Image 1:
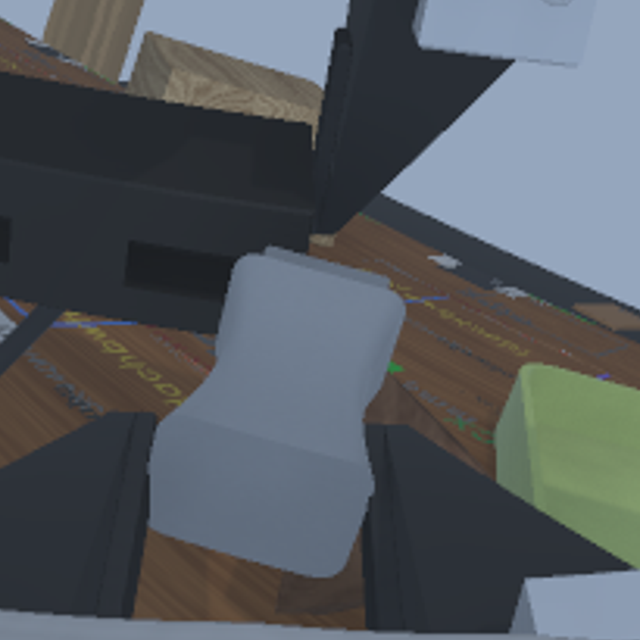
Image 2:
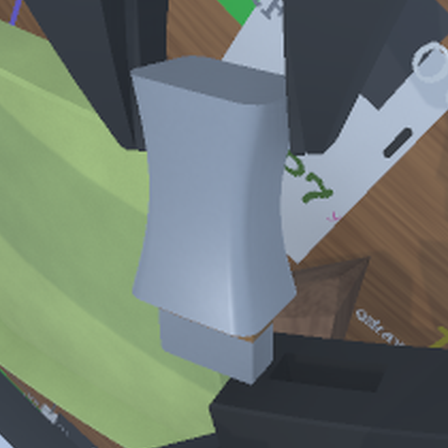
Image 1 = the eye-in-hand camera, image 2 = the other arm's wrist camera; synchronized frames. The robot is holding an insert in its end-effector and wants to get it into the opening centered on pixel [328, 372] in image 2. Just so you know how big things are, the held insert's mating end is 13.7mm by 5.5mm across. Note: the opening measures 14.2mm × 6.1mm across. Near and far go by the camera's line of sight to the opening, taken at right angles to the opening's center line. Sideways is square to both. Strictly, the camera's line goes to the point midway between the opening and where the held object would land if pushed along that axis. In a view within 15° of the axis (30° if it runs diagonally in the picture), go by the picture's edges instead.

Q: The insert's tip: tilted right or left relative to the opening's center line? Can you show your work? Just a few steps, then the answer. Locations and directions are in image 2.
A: Tip at [216, 357]
30 mm back along its center line: [218, 132]
If it were straight, that would be at [172, 129]
The difference has a component of 45.6 px right
At about 8.56 px/mm, that's 45.6 / 8.56 = 5.3 mm
Its back end leans asin(5.3 / 30) = 10° that way, so its tip points left
Answer: left

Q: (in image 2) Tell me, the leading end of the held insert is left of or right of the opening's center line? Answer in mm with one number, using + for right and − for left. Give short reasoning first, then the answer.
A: Tip at [216, 357], opening at [328, 372]
Gap along the axis ≈ 1.5 mm
Pushed straight in, it lands at [219, 367]
Its miss has a component of 105.5 px left
Scale that way ≈ 7.72 px/mm
Offset = 105.5 / 7.72 = 13.7 mm
Answer: -13.7

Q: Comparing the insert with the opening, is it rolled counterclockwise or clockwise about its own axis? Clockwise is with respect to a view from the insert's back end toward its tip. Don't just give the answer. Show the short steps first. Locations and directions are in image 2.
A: Across its tip, its midline runs from [174, 341] to [261, 374]
Matched to the opening, that would run from [173, 342] to [262, 372]
So it's rolled about 3° clockwise
Answer: clockwise

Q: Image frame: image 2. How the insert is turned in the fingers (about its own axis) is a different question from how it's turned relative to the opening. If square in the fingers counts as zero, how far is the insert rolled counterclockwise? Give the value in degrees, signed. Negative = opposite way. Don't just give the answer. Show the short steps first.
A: Across its tip, its midline runs from [174, 341] to [261, 374]
Square in the fingers, that would run from [171, 345] to [264, 369]
So it's rolled about 9° clockwise
Answer: -9
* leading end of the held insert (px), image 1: [323, 281]
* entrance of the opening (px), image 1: [189, 274]
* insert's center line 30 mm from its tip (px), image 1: [268, 454]
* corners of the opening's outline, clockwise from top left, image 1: [128, 239], [257, 260], [249, 306], [123, 286]
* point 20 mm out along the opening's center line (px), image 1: [172, 376]
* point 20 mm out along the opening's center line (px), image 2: [304, 226]
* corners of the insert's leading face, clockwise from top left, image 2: [164, 350], [185, 332], [270, 363], [251, 384]
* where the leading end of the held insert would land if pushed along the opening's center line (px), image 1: [322, 274]
